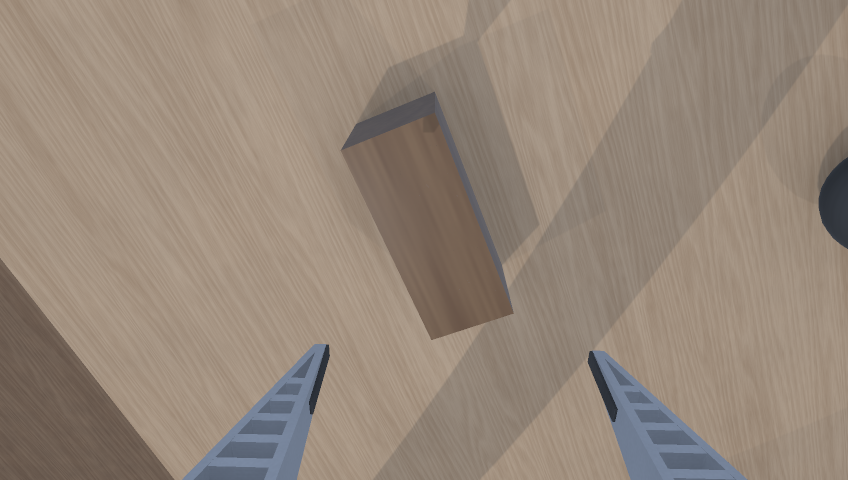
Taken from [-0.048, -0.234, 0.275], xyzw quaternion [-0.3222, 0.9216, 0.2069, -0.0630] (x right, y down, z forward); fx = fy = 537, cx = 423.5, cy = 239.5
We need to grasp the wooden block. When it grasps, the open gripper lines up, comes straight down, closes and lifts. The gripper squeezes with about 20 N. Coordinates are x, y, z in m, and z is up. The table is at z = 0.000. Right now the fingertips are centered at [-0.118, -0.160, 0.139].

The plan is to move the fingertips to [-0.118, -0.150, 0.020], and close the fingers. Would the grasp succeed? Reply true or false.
true

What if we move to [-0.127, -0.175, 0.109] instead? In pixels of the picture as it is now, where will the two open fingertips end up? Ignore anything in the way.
[391, 285] and [616, 290]
